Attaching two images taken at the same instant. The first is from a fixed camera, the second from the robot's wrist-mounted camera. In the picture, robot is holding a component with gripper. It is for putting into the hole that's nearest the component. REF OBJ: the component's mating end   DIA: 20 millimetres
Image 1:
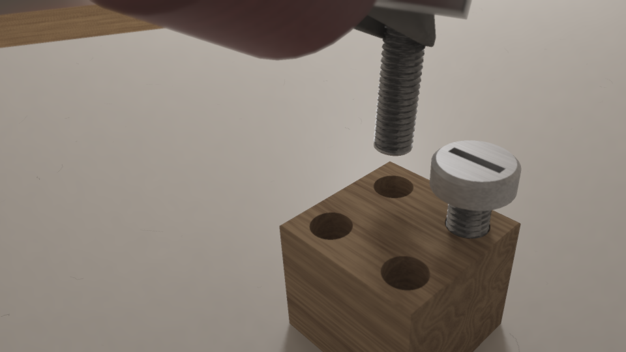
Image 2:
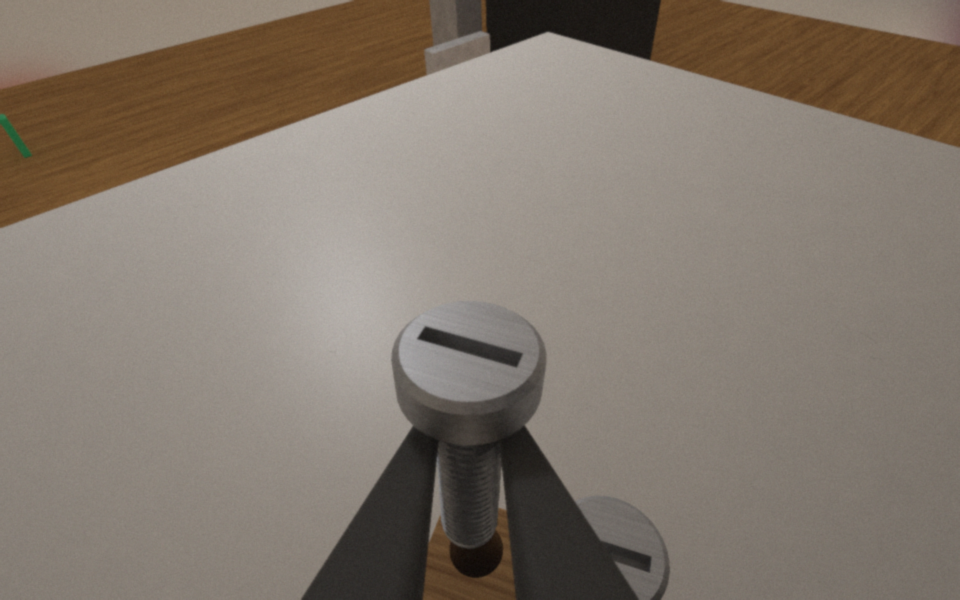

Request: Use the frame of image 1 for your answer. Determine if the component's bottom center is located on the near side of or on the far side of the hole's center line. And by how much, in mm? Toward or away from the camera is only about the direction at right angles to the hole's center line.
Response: Far side, 1 mm
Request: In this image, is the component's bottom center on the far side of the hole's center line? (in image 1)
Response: Yes
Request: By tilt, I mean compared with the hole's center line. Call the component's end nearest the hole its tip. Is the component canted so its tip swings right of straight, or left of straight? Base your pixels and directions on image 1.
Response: Left
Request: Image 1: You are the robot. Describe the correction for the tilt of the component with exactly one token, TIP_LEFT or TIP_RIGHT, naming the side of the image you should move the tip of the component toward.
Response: TIP_RIGHT
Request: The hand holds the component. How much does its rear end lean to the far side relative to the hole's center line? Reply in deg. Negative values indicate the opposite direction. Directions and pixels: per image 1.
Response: +2
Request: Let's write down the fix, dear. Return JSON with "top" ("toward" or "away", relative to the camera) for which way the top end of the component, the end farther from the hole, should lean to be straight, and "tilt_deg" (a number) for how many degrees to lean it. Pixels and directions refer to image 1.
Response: {"top": "toward", "tilt_deg": 2}
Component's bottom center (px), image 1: (392, 147)
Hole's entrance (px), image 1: (393, 186)
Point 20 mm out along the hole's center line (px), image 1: (394, 153)
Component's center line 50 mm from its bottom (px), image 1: (403, 50)
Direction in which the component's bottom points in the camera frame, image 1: [-0.02, 0.86, 0.51]
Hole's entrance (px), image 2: (476, 548)
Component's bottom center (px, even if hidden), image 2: (469, 521)
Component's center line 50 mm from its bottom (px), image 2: (469, 438)
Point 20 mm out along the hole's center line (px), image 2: (473, 526)
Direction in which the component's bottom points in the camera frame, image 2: [-0.01, 0.76, 0.65]
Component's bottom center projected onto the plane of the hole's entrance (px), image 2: (472, 547)
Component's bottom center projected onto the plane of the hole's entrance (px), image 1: (391, 185)
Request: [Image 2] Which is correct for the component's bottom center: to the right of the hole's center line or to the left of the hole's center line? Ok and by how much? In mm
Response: Left, 1 mm
